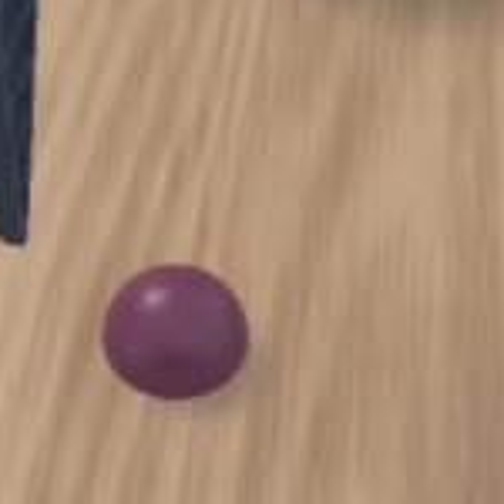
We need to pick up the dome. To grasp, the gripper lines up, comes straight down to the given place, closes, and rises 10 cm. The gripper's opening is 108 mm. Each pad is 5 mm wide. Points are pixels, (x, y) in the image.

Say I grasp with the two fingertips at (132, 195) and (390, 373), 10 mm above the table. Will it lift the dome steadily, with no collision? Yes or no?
No
